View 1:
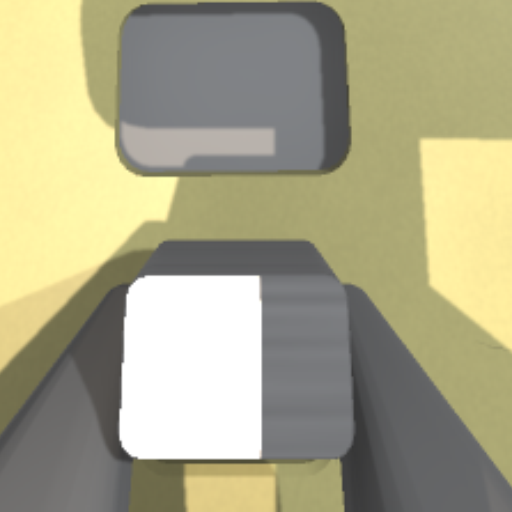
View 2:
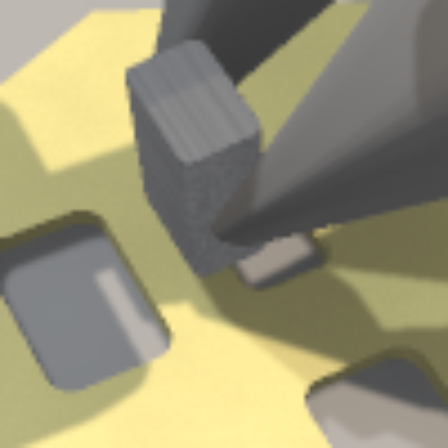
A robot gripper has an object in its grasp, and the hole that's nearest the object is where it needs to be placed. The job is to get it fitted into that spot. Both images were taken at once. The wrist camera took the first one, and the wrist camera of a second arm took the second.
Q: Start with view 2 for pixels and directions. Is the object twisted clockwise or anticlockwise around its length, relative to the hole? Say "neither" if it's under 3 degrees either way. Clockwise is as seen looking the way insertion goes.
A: neither
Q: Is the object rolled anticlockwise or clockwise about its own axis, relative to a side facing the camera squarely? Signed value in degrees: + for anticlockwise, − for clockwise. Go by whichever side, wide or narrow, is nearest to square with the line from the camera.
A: 22.2
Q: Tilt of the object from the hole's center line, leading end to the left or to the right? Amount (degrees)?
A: Right, 6.9 degrees
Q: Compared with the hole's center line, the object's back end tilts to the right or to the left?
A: Left
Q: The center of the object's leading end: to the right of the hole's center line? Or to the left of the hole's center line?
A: Left
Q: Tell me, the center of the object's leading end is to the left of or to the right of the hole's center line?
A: Left
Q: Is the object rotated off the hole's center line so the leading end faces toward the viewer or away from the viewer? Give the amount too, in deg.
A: Away, 2.8 degrees
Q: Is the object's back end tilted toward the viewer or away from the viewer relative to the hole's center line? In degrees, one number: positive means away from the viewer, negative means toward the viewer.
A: -2.8
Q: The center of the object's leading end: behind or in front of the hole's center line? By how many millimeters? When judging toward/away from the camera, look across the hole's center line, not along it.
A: In front, 4.8 mm
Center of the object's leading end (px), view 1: (236,304)
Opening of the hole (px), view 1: (235,388)
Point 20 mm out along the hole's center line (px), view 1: (228,490)
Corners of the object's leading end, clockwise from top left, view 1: (153,239), (319,239), (324,373), (148,373)
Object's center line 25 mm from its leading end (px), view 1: (236,362)
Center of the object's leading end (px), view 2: (204,218)
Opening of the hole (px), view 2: (259,223)
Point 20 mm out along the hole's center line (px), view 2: (273,131)
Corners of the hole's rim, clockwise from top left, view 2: (186,191), (265,160), (333,257), (252,291)
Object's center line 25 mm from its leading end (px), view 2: (191,100)
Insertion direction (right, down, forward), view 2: [-0.02, 0.55, 0.84]
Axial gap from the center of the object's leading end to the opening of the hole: 6.0 mm
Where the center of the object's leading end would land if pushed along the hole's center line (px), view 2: (202,244)
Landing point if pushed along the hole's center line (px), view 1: (237,286)
